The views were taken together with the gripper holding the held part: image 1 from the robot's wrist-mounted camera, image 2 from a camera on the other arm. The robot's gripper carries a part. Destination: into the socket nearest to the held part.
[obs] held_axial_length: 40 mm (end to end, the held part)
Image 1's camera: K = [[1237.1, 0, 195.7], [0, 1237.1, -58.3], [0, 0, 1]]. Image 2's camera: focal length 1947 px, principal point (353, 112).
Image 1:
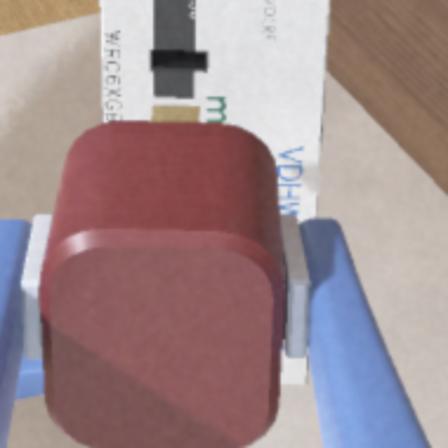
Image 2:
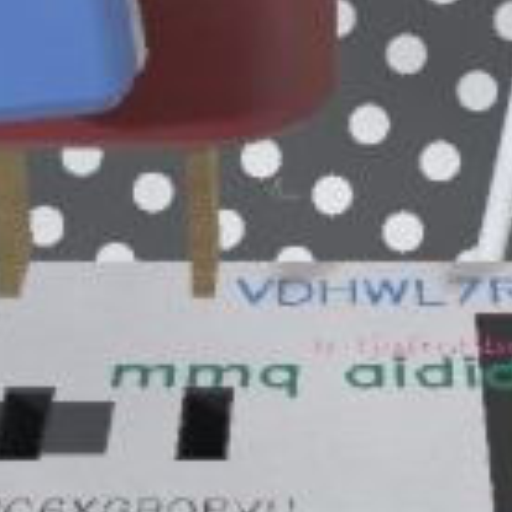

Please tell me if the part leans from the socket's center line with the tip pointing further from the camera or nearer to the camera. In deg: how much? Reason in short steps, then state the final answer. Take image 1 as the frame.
Tip at (176, 148)
30 mm back along its center line: (165, 294)
If it were straight, that would be at (165, 295)
The difference has a component of 0.7 px nearer to the camera
At about 7.05 px/mm, that's 0.7 / 7.05 = 0.1 mm
Its rear end leans asin(0.1 / 30) = 0° that way
Answer: 0°

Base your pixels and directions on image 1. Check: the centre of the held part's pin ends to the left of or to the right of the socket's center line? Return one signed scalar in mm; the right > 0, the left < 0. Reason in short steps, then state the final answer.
Tip at (176, 148), socket at (178, 99)
Gap along the axis ≈ 12.1 mm
Pushed straight in, it lands at (179, 102)
Its miss has a component of 1.3 px to the right
Scale that way ≈ 6.91 px/mm
Offset = 1.3 / 6.91 = 0.2 mm
Answer: 0.2

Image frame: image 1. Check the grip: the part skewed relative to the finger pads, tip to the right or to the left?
right

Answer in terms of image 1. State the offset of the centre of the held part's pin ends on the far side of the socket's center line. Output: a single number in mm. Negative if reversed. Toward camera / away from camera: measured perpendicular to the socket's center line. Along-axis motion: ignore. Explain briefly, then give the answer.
Image 1: tip at (176, 148), socket at (178, 99)
Image 2: tip at (111, 275), socket at (113, 422)
Let g be the gap along the axis, d the offset away from image 1's camera, and s the offset to the right in image 1
s ≈ 0.2 mm
In image 1 it looks 6.7 mm out along the axis: 0.51 g + 0.86 d = 6.7
In image 2 it looks 9.7 mm out along the axis: 0.8 g - 0.13 d + 0.59 s = 9.7
Solving: g = 12.1 mm, d = 0.6 mm
Answer: 0.6

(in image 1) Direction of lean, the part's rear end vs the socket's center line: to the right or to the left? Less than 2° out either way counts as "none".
none

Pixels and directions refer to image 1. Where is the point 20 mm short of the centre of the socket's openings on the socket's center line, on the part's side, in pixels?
(172, 179)

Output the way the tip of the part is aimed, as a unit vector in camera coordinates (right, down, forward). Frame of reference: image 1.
[0.03, -0.40, 0.92]

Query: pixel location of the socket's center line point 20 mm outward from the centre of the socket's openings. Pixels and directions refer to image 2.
(95, 174)

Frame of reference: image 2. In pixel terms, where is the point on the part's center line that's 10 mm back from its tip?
(101, 145)

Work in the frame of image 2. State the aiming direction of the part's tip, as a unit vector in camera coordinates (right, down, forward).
[0.00, 0.88, 0.47]

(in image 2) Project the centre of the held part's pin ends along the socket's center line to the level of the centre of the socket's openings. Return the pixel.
(121, 420)

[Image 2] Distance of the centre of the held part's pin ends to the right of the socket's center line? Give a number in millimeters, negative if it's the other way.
0.5
